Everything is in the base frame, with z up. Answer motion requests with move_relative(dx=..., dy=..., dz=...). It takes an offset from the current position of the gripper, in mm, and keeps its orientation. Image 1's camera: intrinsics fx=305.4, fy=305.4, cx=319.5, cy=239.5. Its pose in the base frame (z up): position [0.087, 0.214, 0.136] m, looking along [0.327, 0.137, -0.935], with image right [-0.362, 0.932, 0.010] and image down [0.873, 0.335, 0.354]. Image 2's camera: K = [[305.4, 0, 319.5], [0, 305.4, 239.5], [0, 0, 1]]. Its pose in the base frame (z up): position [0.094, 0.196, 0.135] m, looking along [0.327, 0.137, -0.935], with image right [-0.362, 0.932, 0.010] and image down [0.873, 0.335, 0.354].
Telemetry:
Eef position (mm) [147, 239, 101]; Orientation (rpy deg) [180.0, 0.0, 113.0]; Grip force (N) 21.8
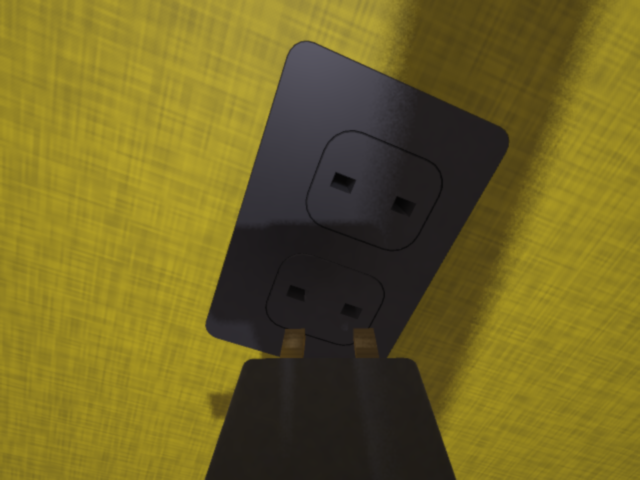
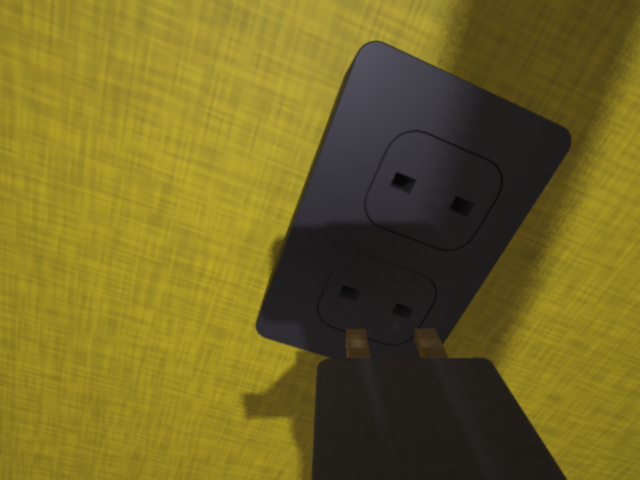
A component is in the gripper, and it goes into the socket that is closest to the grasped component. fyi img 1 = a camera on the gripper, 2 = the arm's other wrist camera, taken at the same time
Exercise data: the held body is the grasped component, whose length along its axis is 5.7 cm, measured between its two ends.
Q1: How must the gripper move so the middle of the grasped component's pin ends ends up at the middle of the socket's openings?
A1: move_relative(dx=0, dy=-1, dz=-17)

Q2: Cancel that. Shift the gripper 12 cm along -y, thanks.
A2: move_relative(dx=0, dy=-120, dz=0)
